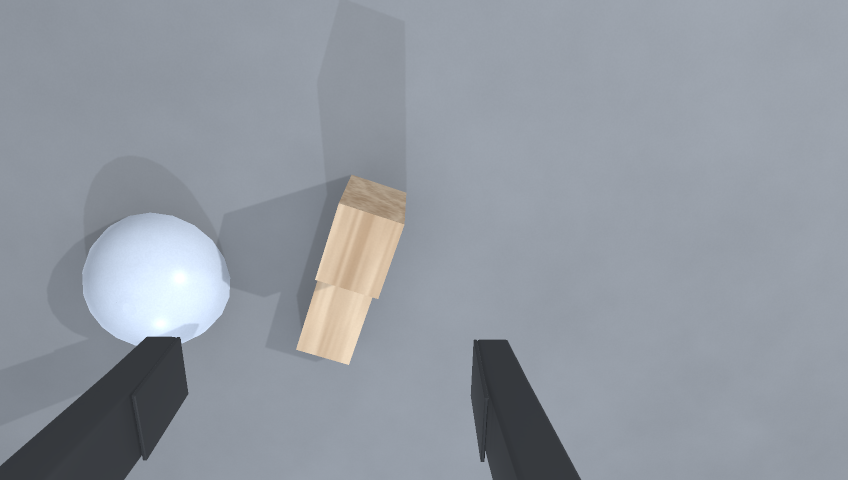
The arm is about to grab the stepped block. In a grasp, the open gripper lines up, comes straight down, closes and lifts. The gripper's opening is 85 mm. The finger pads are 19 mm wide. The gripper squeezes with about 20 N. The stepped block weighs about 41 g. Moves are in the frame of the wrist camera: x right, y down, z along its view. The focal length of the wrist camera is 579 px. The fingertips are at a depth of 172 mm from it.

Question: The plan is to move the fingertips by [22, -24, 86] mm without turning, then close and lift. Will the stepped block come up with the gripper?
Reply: Yes

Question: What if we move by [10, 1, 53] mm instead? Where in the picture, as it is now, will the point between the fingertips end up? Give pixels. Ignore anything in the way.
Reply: [377, 339]

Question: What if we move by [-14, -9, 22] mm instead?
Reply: [298, 326]

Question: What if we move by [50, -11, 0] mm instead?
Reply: [496, 329]

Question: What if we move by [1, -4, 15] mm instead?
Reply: [339, 344]

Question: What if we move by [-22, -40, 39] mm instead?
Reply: [286, 233]

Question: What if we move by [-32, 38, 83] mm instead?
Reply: [288, 411]

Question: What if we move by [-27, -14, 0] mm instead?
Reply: [238, 319]
